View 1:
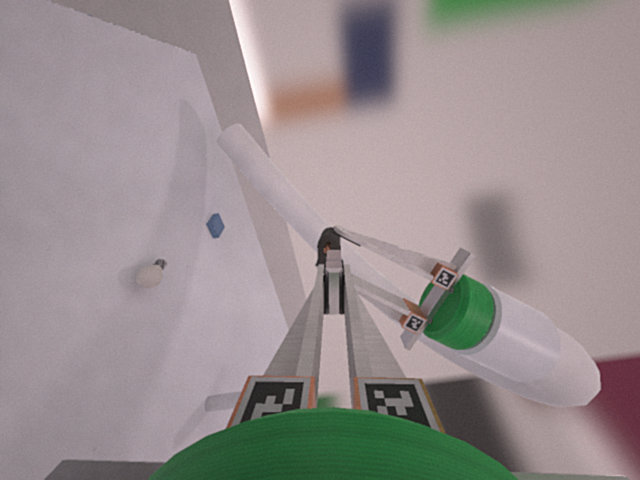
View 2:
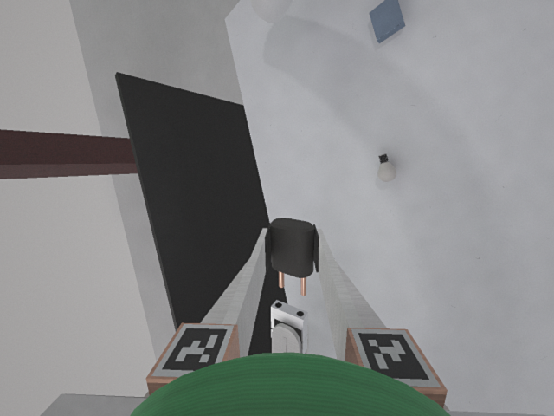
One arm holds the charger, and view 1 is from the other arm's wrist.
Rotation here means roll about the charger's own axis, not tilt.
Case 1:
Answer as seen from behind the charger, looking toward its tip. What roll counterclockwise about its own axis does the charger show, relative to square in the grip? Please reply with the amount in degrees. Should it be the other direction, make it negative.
-28
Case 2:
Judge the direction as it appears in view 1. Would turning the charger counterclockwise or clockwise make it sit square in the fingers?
Clockwise
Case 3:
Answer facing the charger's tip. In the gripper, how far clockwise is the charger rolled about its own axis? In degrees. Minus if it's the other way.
-28
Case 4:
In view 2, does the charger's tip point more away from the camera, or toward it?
Away
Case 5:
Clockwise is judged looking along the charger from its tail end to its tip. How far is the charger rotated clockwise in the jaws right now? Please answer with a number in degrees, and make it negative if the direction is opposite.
28
